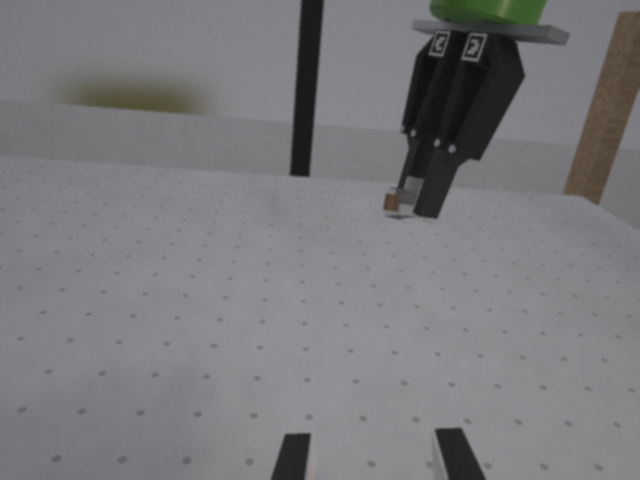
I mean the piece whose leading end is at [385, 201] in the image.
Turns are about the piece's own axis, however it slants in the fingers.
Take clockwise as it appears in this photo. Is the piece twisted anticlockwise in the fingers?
yes

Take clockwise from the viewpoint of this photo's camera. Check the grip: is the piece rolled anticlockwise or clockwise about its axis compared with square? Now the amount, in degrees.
14 degrees anticlockwise

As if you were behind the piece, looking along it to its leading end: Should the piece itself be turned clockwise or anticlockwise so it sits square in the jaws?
anticlockwise

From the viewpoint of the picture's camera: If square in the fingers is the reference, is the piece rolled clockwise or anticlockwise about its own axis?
anticlockwise
